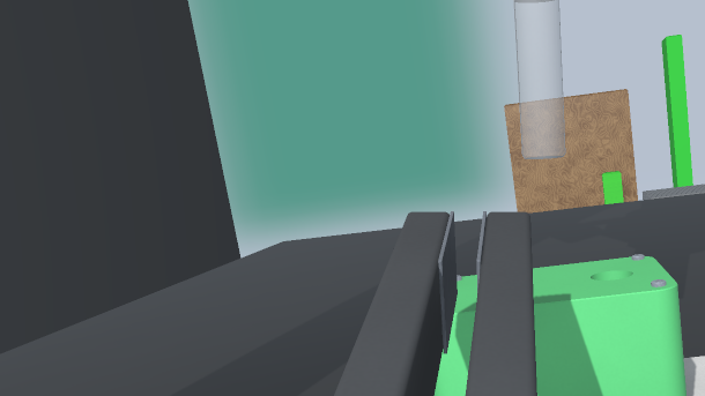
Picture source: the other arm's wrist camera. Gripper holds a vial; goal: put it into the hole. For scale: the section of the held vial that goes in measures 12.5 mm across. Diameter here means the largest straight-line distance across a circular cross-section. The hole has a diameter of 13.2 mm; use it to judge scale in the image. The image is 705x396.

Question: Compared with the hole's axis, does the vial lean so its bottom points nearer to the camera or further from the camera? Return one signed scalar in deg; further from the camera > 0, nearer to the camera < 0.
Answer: 2
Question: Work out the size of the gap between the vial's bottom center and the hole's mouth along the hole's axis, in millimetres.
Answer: 38.8 mm
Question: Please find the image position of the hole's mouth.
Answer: [611, 275]
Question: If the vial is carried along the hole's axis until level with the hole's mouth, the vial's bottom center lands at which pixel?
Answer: [559, 288]
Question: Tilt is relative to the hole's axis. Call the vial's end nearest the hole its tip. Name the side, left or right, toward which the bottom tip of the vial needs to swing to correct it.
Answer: right
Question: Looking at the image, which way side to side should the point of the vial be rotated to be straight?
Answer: Right
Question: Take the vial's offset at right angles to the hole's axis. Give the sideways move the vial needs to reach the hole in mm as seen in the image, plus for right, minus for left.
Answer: +16.2 mm
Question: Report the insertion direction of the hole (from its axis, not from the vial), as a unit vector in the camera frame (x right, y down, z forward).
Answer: [0.12, 0.97, 0.19]
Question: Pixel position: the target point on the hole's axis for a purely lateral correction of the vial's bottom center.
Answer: [599, 149]
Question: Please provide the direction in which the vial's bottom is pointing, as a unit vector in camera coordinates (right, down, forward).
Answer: [0.06, 0.97, 0.23]
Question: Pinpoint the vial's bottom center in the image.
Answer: [544, 157]
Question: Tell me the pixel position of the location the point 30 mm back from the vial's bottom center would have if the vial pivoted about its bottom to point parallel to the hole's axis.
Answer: [531, 49]
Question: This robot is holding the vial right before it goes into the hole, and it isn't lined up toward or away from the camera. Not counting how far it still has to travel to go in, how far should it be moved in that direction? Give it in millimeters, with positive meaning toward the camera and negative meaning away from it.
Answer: -9.8 mm
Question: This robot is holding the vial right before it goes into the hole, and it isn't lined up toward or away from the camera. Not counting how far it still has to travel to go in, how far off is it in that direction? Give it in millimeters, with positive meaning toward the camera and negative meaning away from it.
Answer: +9.8 mm
